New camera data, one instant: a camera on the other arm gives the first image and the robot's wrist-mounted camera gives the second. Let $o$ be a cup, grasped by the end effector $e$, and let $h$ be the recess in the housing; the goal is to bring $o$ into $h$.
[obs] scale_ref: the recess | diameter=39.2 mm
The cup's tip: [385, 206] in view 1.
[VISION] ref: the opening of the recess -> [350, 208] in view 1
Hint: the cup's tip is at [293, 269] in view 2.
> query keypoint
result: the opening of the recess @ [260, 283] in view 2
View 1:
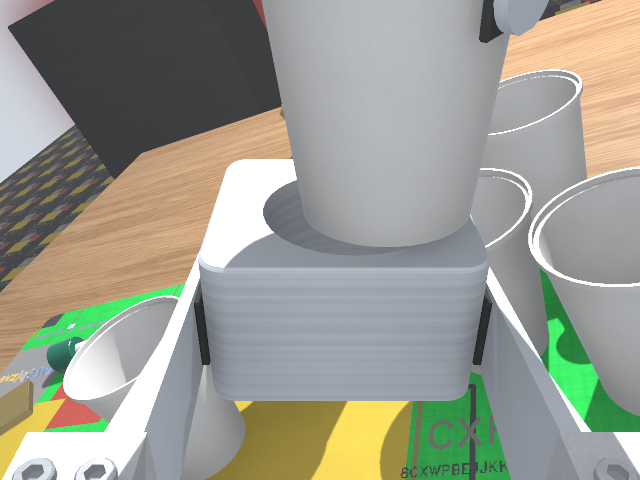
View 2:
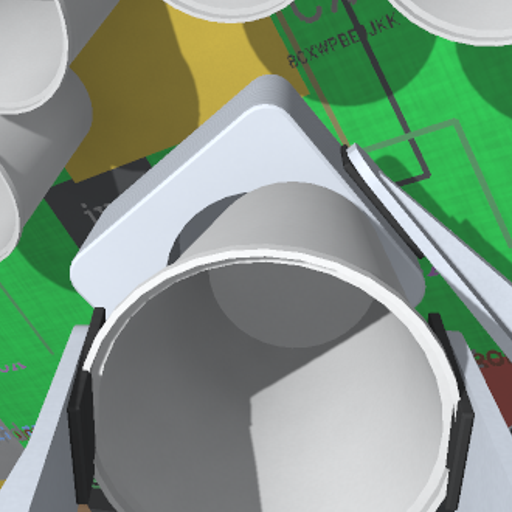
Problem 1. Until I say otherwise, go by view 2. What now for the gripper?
Swing the cup's rear end 3° right, pivoting on its tip. Move the cup 6.5 mm left and 4.1 mm farther from the camera. Then push it straight in.
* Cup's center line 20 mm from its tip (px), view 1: [386, 118]
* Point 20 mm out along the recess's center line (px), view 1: [353, 122]
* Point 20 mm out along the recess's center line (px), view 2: [256, 324]
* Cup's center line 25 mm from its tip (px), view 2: [284, 319]
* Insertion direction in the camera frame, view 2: [0.06, -0.40, 0.91]
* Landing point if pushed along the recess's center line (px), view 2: [293, 266]
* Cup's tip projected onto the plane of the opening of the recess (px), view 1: [385, 211]
